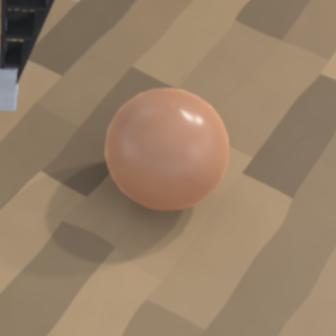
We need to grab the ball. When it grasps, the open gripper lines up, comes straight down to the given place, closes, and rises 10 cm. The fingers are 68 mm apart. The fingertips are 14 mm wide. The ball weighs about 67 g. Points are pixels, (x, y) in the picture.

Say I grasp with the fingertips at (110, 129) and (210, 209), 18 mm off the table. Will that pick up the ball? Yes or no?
Yes
